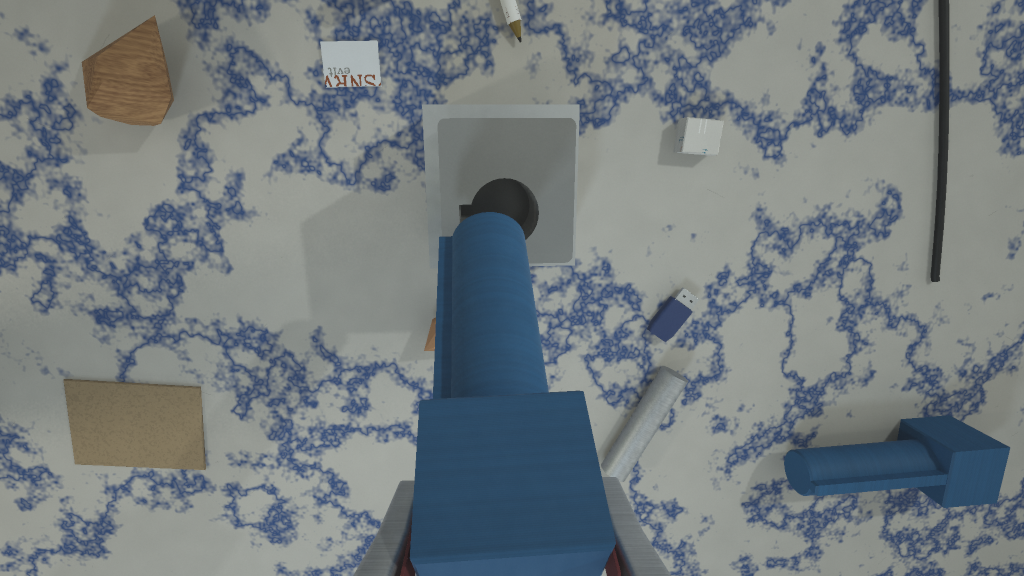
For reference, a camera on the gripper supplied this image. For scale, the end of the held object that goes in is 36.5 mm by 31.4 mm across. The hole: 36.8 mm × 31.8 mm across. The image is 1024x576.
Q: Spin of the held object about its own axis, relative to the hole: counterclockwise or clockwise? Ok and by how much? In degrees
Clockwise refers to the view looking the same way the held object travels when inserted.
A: Counterclockwise, 1.7°
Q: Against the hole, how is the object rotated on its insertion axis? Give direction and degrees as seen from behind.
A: Anticlockwise 1.7°
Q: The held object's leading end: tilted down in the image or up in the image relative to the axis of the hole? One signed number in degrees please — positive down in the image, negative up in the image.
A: -30.1
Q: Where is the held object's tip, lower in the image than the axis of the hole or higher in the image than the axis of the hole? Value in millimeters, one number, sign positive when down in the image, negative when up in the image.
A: 9.7
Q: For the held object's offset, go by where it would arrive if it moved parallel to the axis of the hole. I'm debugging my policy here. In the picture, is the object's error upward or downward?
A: Downward
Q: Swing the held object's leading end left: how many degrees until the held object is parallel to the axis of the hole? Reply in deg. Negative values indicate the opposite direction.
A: -0.6
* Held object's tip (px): (488, 240)
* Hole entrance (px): (504, 213)
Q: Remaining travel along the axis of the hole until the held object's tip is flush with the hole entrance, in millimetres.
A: Can't tell exactly from nearly end-on: probably 0 to 22 mm. A side view would help.
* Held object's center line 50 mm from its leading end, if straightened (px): (493, 263)
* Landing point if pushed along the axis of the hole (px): (487, 234)
